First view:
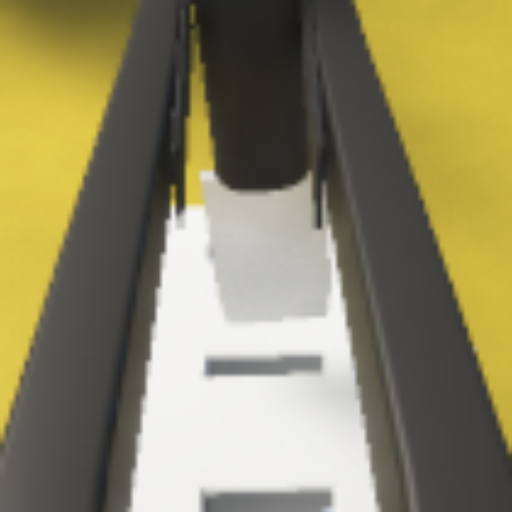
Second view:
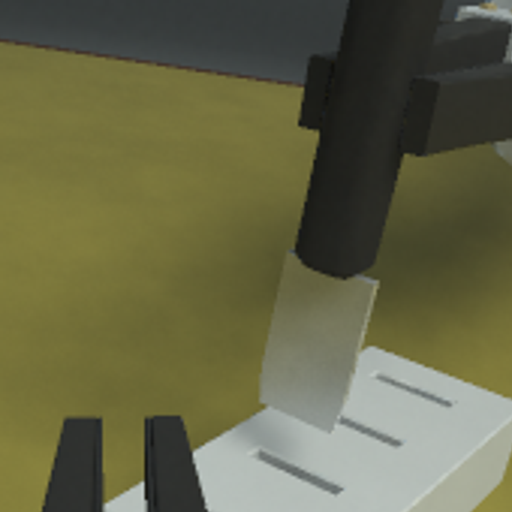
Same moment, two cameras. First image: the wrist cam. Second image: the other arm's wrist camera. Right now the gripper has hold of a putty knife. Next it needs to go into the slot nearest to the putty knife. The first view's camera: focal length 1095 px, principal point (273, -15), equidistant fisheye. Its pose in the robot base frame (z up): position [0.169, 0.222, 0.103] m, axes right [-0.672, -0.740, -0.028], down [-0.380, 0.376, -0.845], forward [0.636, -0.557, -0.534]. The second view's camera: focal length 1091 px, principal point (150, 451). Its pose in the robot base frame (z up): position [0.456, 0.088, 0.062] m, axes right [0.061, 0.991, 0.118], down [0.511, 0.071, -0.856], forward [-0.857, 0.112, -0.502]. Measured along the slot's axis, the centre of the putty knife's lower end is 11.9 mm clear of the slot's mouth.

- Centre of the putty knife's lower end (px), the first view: (277, 318)
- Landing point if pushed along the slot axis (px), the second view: (285, 466)
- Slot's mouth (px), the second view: (296, 469)
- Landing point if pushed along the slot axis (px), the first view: (279, 361)
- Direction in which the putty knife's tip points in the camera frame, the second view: [-0.13, 0.83, 0.54]
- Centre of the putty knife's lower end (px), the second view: (295, 416)
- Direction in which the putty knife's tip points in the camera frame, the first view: [0.07, 0.86, 0.51]
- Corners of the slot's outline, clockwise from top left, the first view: (207, 357), (323, 353), (325, 370), (207, 374)
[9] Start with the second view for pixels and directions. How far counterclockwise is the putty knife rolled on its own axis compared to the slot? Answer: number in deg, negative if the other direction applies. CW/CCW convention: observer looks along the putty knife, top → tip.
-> +2
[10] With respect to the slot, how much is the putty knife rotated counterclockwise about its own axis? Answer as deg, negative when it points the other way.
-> +2
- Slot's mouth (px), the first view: (265, 364)
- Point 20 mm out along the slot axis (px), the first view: (261, 290)
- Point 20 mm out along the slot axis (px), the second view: (314, 385)
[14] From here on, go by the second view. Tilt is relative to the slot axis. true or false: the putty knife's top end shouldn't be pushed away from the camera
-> false
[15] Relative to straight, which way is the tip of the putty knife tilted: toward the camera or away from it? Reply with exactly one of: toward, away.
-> away
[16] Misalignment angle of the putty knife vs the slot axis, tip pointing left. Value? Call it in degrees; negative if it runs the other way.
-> +1
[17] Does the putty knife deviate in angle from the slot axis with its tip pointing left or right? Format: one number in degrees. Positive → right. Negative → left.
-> -1
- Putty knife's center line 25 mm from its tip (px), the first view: (266, 212)
